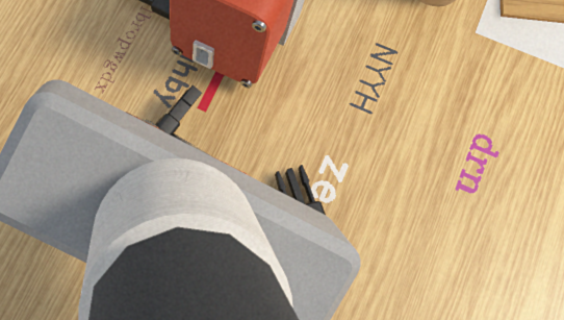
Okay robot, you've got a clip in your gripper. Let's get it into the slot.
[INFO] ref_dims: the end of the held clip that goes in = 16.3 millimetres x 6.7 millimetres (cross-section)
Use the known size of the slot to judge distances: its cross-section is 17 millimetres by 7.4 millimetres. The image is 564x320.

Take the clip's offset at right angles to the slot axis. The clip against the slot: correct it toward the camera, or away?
toward the camera

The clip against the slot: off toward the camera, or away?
away

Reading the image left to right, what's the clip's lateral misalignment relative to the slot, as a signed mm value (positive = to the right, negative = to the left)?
+5.6 mm

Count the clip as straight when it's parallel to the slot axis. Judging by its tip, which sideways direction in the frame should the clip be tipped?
Left

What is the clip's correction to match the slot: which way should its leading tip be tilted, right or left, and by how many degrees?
Left, 9 degrees
